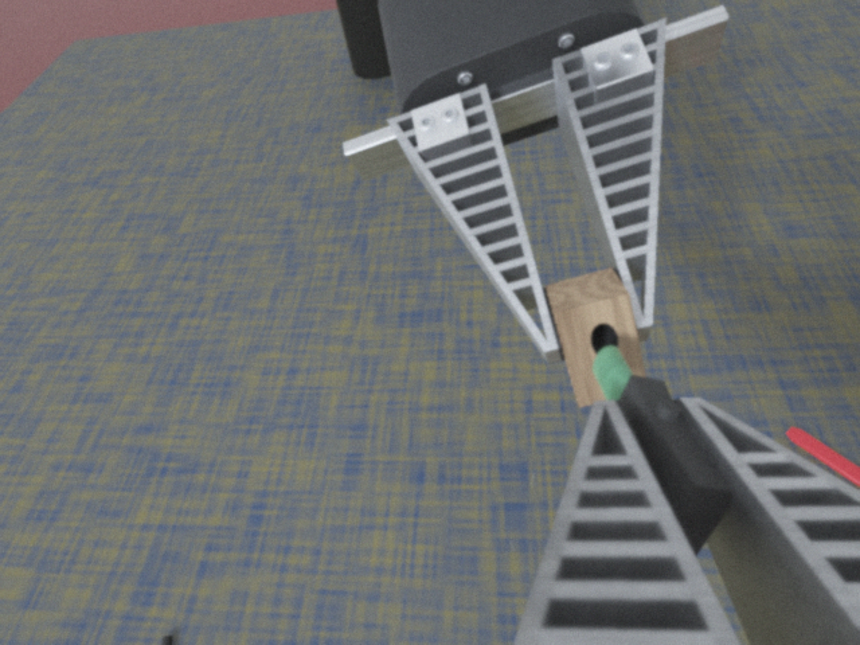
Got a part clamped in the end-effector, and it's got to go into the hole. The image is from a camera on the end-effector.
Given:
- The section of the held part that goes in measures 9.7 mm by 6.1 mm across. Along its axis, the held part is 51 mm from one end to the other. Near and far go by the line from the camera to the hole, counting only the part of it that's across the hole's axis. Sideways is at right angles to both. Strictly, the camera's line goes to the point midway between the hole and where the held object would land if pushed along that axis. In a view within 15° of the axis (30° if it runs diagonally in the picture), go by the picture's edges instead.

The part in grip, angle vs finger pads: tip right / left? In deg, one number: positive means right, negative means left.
-4
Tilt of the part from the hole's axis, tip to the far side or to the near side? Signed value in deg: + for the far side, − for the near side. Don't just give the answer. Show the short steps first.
Tip at (605, 361)
50 mm back along its center line: (691, 521)
If it were straight, that would be at (670, 508)
The difference has a component of 20.4 px to the far side
At about 4.58 px/mm, that's 20.4 / 4.58 = 4.5 mm
Its back end leans asin(4.5 / 50) = 5° that way, so its tip points to the near side
=> -5
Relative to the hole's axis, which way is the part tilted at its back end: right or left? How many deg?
right, 2 degrees
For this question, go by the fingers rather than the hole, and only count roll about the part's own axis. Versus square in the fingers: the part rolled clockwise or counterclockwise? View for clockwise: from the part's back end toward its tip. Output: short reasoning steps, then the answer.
Across its tip, its midline runs from (594, 359) to (616, 363)
Square in the fingers, that would run from (594, 362) to (617, 360)
So it's rolled about 18° clockwise
=> clockwise
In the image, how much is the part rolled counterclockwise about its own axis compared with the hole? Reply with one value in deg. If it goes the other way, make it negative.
-31
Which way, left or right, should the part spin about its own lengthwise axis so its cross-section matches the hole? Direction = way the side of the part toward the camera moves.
left
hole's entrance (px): (604, 340)
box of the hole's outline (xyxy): [591, 324, 617, 357]
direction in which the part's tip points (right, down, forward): [0.01, -0.47, 0.88]
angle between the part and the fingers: 6 degrees
